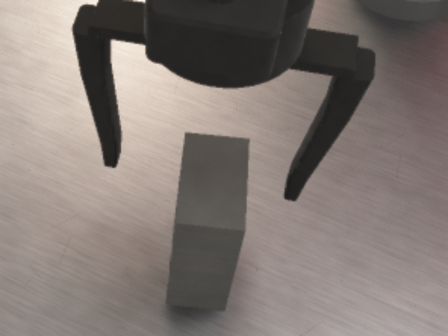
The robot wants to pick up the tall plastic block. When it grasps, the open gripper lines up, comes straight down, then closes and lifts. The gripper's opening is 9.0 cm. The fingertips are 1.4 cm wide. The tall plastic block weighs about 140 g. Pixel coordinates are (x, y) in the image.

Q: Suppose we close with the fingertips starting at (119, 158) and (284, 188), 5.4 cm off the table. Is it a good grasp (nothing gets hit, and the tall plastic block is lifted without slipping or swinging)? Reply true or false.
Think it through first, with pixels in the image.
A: Way in: clear.
The fingers overlap it by 2.6 cm from their tips.
Width at the pads: 3.4 cm
Once gripped, the pads press on it about 5° from head-on.
Weight: about 140 g
Center of mass: (205, 225), 2.5 cm horizontally from the middle of where it's gripped
The pads can hold that.
Answer: true
